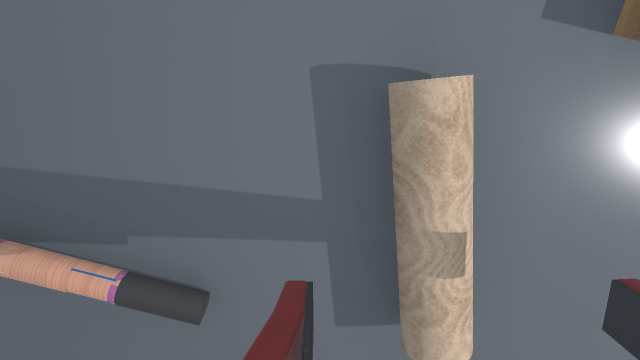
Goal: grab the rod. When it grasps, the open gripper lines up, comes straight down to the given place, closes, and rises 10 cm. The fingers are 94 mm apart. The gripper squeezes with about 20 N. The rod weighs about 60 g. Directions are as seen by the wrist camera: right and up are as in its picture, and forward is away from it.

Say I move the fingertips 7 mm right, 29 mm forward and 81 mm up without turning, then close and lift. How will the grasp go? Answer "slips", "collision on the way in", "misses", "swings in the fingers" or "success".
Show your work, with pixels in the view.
Open fingertips: (331, 81) and (564, 79)
Their height above the table: 15 mm
Way in: clear.
The fingers overlap it by 18 mm from their tips.
Width at the pads: 32 mm
Once gripped, the pads press on it head-on.
Weight: about 60 g
Center of mass: (433, 223), 59 mm horizontally from the middle of where it's gripped
The pads can hold that.
Answer: success
